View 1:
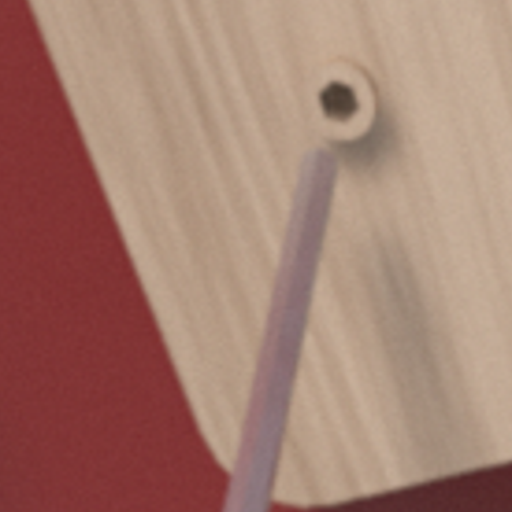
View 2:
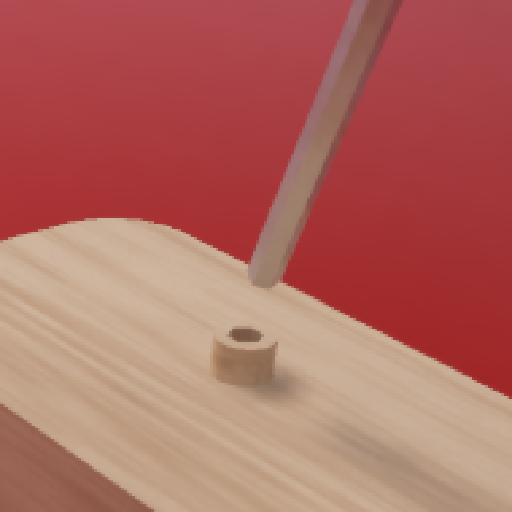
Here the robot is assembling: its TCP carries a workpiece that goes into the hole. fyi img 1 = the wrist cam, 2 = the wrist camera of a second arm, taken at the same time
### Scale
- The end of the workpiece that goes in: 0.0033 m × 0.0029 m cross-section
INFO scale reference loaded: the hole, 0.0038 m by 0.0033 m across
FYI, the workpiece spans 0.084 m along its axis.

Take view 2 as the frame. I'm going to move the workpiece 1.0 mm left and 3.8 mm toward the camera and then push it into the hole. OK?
Not yet. That move goes the wrong way. Tilt the workpiece's rear end 10° left and 28° away from the camera, pivoting on its tip. Roll it 19° counterclockwise, as seen from its rear end. Shift the workpiece 1.0 mm left and 3.8 mm away from the camera. Then guide it straight in.
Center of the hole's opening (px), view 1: [339, 101]
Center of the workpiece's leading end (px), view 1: [320, 161]
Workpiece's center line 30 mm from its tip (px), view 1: [267, 414]
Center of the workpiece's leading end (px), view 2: [263, 276]
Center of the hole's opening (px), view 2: [245, 335]
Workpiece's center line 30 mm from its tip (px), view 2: [363, 35]
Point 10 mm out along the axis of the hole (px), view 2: [257, 238]
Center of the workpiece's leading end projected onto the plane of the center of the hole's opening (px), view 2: [253, 353]
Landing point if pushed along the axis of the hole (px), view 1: [330, 146]
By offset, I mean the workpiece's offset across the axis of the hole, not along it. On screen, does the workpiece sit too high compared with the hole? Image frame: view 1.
No
